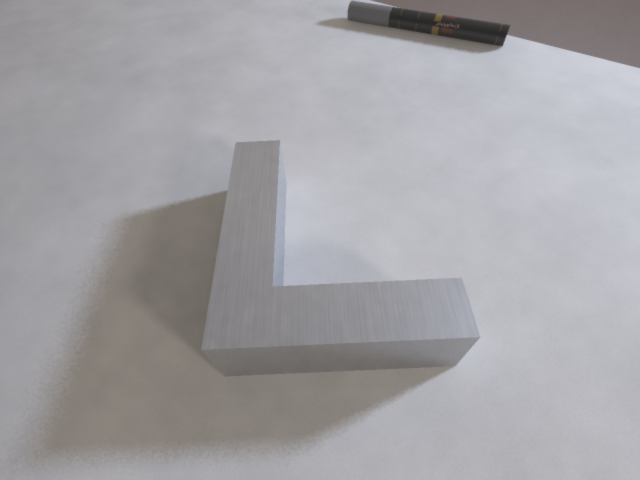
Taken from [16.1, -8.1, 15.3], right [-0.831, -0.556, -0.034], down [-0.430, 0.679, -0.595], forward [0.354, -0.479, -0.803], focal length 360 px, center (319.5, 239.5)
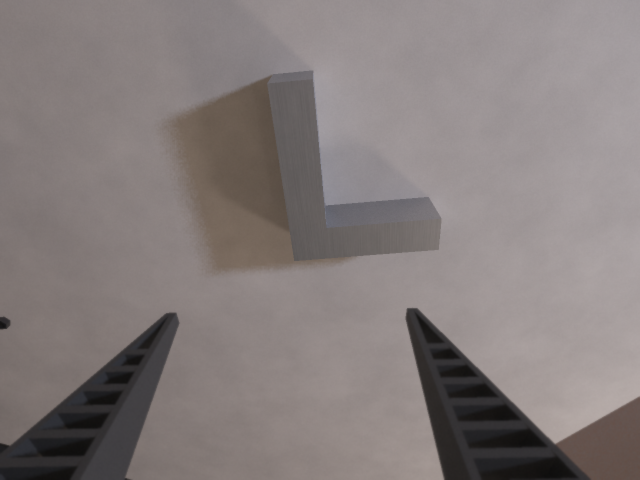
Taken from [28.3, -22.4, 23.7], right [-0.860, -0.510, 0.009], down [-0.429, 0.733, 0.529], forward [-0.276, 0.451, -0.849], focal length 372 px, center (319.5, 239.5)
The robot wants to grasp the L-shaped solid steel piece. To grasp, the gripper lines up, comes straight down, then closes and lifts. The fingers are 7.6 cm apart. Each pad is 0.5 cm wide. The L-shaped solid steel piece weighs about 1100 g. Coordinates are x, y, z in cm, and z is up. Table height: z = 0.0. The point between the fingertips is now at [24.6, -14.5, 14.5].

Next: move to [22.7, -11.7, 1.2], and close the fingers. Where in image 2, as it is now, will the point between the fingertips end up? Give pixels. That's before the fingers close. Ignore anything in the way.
[307, 216]

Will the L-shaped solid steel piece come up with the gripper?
No
